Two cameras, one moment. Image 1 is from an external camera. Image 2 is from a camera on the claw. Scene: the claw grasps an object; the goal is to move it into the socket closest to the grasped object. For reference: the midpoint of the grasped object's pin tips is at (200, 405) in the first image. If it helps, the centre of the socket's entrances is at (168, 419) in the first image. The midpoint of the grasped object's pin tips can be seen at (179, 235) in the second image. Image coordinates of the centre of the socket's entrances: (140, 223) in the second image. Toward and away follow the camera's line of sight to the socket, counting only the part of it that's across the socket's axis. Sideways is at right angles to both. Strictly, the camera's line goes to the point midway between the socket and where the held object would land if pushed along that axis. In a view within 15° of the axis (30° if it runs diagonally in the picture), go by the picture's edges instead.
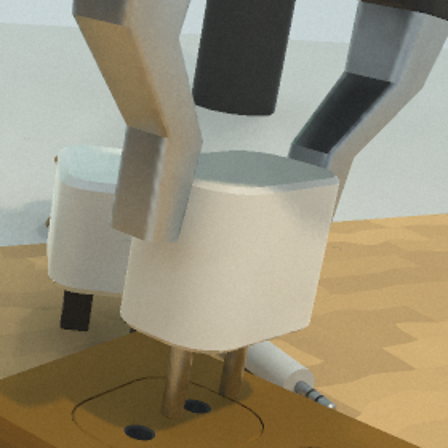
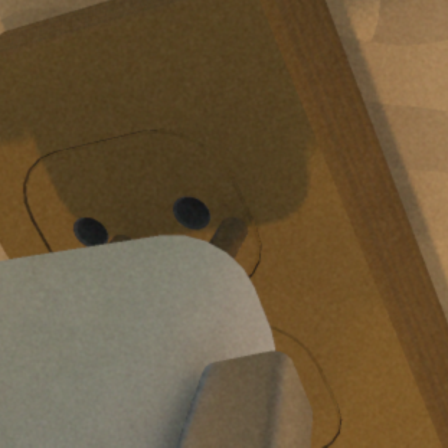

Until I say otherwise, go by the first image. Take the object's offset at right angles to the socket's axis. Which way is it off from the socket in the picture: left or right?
Right

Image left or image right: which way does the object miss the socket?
Image right

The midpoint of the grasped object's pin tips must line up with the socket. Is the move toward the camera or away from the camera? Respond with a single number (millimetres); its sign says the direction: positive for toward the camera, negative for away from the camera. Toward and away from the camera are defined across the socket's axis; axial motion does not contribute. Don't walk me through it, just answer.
+5

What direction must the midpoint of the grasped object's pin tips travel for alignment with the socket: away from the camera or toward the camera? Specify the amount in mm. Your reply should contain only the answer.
Toward, 5 mm

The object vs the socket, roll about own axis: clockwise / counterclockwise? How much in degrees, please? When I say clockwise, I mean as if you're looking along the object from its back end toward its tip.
Clockwise, 3 deg

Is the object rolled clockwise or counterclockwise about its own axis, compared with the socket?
Clockwise

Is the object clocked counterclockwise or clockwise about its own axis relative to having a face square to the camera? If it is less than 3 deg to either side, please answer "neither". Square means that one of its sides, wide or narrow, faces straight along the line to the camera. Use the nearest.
Clockwise

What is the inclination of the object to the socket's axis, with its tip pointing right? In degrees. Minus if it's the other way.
0

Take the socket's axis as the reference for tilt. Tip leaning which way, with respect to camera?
Toward the camera.

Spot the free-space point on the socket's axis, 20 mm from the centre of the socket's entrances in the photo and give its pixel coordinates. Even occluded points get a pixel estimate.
(184, 326)

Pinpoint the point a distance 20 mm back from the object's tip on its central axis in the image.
(217, 312)

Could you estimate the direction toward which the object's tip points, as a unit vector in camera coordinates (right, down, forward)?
[-0.12, 0.95, 0.28]

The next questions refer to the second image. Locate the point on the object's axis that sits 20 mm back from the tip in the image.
(113, 332)

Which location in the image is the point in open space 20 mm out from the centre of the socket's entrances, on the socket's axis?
(64, 317)

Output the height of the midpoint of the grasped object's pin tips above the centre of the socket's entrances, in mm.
2 mm

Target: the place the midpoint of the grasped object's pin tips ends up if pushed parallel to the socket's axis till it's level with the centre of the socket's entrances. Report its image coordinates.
(185, 227)

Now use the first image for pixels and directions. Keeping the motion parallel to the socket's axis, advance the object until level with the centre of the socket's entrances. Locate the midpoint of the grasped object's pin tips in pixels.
(198, 413)
